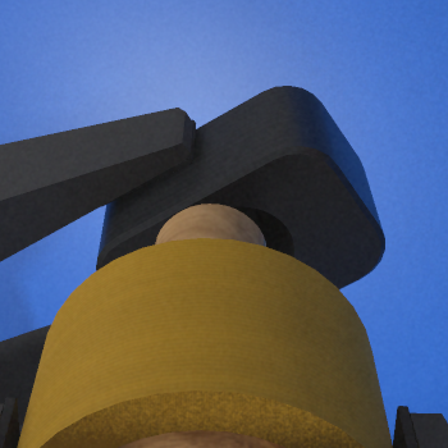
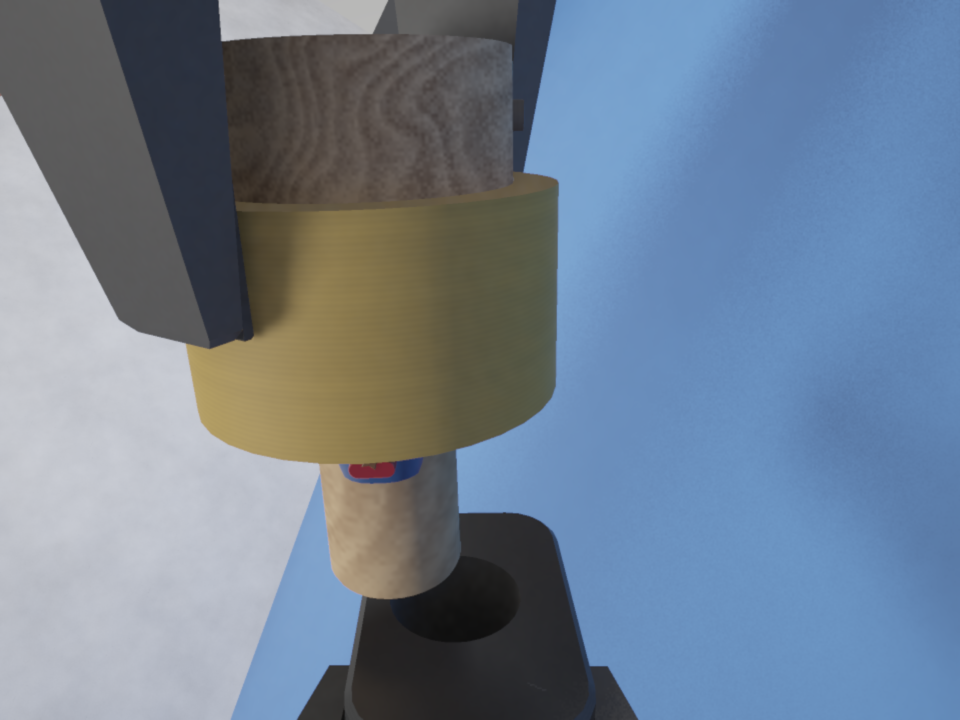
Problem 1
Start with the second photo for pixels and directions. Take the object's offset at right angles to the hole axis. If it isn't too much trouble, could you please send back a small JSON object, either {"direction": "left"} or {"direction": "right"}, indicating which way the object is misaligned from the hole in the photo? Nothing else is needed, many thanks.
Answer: {"direction": "left"}
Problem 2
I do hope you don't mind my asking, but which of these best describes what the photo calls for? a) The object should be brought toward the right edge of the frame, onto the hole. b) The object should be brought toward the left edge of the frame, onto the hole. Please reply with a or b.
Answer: a
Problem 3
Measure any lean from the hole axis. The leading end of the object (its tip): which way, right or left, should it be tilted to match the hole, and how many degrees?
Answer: Left, 2.1°
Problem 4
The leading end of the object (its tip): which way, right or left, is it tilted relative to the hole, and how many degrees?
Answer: Right, 2.1°
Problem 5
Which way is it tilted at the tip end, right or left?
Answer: right
